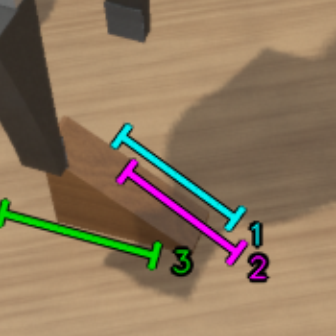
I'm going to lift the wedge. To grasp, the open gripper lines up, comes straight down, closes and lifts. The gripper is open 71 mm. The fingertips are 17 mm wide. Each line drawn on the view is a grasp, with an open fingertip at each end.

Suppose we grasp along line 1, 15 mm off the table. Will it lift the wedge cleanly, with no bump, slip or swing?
No
